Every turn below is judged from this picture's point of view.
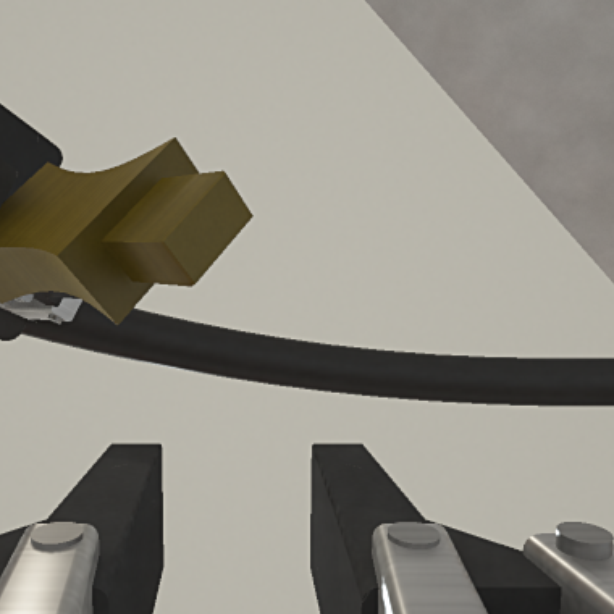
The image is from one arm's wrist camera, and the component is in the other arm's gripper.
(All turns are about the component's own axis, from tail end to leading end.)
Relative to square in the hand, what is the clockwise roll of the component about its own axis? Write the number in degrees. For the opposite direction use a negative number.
16.9

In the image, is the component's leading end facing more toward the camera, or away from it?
Toward
